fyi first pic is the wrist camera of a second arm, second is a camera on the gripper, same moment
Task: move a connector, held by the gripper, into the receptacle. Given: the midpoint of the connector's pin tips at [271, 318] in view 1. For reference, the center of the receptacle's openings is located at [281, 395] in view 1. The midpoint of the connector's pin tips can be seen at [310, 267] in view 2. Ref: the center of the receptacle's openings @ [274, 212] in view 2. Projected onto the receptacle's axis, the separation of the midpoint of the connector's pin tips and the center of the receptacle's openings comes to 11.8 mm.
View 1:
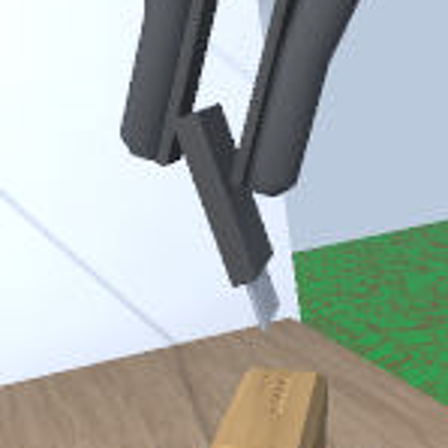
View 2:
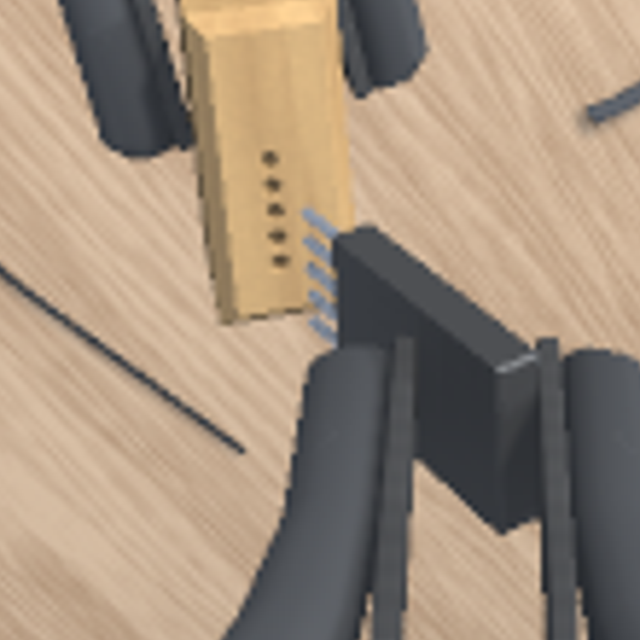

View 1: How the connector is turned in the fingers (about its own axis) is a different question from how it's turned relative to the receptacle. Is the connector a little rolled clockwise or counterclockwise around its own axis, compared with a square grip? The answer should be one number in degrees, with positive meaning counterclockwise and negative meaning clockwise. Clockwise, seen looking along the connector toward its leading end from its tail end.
3
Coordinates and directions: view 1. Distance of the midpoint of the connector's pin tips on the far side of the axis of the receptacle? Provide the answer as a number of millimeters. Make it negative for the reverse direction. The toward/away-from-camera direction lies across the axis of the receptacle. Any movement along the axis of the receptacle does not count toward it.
-0.7
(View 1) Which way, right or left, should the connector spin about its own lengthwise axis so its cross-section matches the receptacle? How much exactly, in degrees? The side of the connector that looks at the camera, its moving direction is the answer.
1 degree right
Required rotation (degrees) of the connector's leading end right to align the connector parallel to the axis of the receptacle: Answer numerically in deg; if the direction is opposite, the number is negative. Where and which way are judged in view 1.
-20
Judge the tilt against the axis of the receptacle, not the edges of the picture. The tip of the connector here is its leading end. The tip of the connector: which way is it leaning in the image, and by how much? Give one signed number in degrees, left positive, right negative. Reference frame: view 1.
-20°
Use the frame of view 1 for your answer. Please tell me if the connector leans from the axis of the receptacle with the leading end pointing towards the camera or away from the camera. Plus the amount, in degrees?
3 degrees towards
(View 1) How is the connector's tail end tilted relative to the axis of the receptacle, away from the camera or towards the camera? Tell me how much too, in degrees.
3 degrees away
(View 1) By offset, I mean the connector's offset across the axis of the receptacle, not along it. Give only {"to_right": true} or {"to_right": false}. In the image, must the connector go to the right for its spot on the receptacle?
{"to_right": true}
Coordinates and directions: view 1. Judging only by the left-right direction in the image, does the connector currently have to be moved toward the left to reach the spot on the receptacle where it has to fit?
No
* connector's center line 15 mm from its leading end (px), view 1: [234, 216]
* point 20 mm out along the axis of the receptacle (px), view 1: [284, 259]
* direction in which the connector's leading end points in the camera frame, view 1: [0.33, 0.92, 0.20]
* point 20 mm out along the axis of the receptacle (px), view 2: [307, 333]
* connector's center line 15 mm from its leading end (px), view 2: [407, 350]
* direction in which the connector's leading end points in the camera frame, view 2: [-0.55, -0.27, 0.79]
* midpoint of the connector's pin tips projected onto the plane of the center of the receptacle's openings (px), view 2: [290, 200]
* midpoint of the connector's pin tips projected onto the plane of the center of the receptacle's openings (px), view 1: [270, 397]
